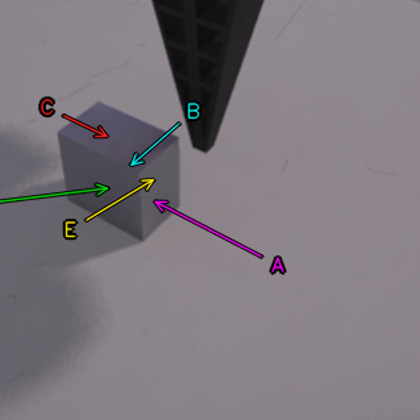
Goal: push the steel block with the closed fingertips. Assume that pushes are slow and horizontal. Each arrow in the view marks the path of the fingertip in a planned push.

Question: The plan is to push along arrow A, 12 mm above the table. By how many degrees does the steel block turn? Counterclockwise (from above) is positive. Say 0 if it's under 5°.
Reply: 0

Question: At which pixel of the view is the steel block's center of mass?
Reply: (120, 170)

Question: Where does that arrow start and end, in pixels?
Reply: From (261, 256) to (155, 201)
